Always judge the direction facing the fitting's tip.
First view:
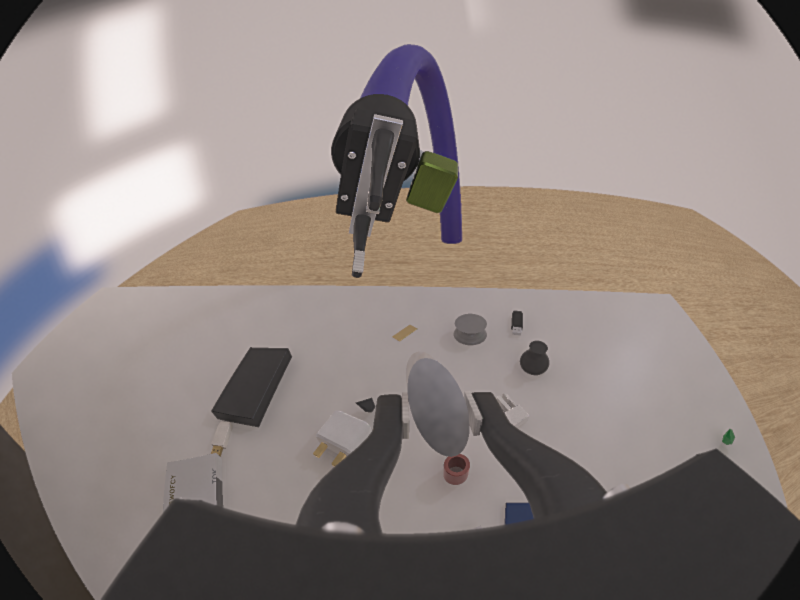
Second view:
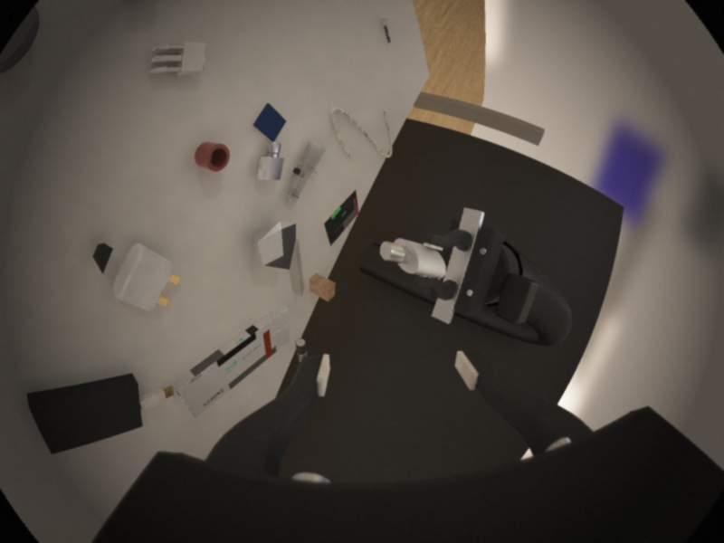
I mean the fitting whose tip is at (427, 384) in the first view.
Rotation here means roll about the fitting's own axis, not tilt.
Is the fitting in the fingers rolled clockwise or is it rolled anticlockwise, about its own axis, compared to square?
clockwise
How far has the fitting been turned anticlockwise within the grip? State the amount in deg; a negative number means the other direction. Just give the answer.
-20
